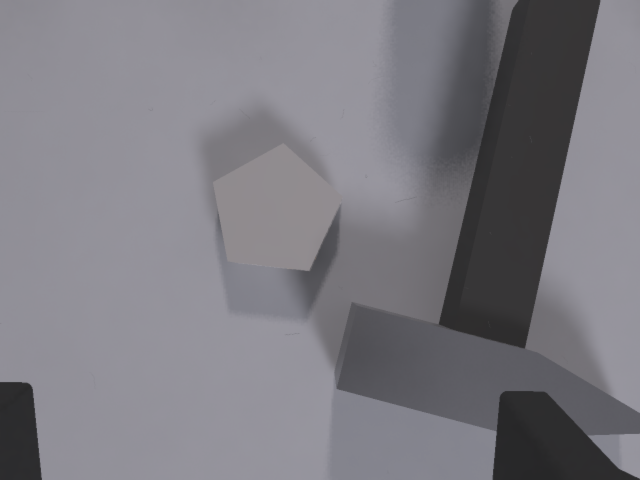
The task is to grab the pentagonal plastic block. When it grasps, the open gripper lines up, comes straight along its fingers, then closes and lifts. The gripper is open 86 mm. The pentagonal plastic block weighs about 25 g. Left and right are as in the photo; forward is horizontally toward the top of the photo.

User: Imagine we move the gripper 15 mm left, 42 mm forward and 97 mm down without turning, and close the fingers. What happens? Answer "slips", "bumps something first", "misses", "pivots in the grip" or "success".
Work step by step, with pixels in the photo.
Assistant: Open fingertips: (152, 253) and (364, 257)
Their height above the table: 13 mm
Way in: clear.
The fingers overlap it by 4 mm from their tips.
They meet a corner or a slope.
That's too steep for friction to hold.
Answer: slips

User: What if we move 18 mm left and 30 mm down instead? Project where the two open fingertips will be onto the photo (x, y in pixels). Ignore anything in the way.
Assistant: (40, 404) and (378, 410)

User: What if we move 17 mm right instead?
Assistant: (127, 446) and (581, 455)
